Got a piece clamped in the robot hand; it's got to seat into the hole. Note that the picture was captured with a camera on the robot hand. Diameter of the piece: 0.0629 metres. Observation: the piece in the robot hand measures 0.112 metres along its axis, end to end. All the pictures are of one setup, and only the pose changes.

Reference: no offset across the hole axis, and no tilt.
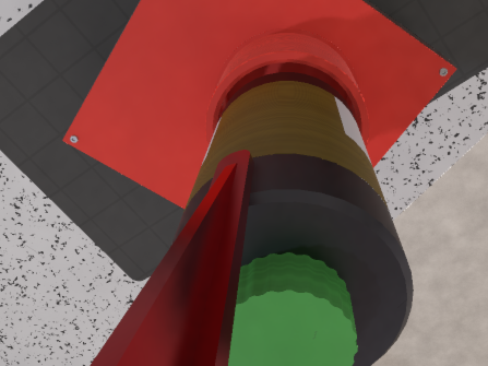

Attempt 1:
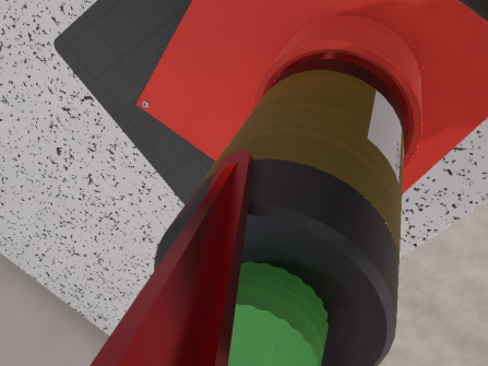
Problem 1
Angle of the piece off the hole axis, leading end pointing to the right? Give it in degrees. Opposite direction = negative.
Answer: 0
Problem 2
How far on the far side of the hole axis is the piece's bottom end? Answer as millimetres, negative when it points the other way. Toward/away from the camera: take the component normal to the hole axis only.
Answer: -1
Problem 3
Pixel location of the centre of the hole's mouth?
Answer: [333, 123]
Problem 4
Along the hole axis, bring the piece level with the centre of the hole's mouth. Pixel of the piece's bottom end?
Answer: [332, 120]
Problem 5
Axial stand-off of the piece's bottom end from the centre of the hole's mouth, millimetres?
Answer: 4 mm

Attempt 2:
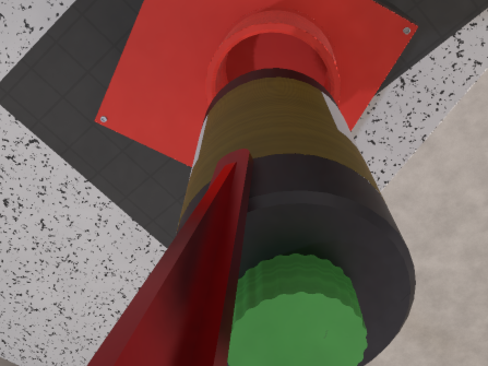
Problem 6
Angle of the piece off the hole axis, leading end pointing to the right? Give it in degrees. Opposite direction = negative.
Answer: -6
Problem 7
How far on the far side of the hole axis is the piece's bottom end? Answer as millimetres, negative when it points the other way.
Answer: 1
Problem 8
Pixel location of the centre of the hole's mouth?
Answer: [272, 90]
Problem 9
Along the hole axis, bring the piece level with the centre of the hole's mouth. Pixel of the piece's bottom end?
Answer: [278, 93]
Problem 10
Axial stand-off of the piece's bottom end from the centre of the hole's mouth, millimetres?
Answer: 55 mm
